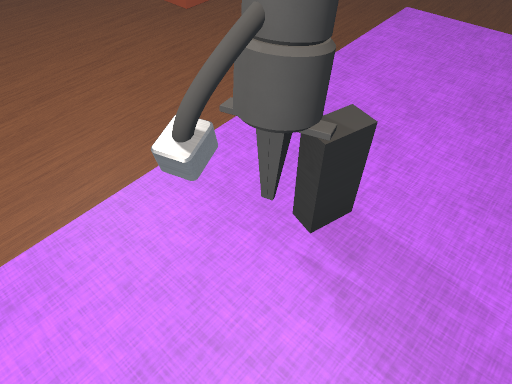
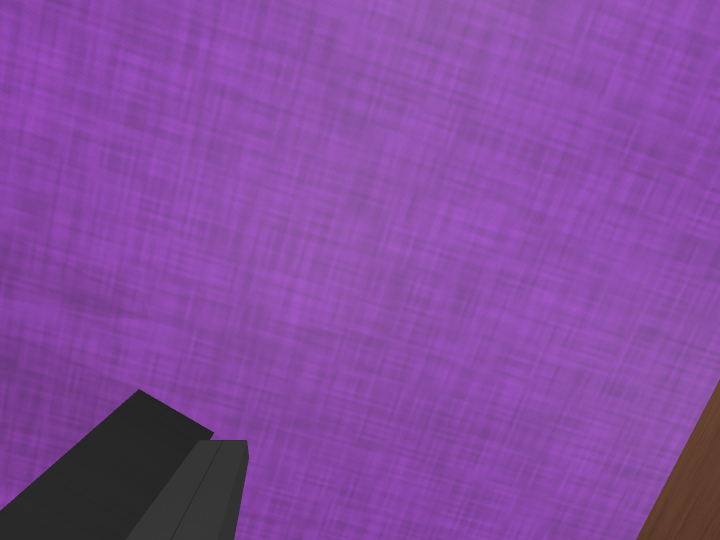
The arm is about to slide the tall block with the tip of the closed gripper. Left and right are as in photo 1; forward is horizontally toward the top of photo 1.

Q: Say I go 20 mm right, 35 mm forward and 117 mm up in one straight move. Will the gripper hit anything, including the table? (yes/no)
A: no
